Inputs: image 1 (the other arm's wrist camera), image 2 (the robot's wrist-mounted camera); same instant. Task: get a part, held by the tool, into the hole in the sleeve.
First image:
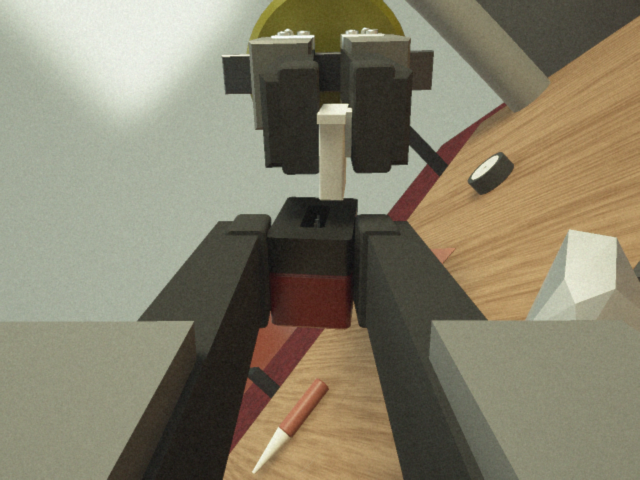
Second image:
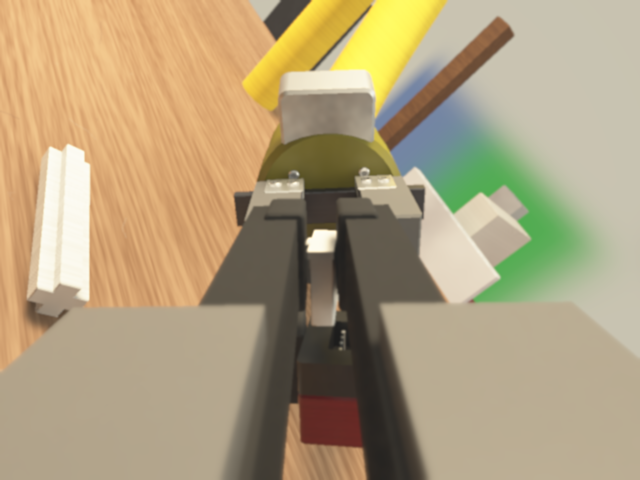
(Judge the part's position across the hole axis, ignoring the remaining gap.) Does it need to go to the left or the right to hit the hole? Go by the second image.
right

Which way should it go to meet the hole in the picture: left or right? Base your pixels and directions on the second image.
Right

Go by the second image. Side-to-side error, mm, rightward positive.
-4.3 mm

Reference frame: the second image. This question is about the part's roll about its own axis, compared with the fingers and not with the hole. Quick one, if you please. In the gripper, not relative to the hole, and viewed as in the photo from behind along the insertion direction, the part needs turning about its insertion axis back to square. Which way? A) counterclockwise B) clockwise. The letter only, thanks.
A

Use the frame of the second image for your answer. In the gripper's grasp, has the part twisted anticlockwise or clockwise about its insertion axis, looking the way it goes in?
Clockwise
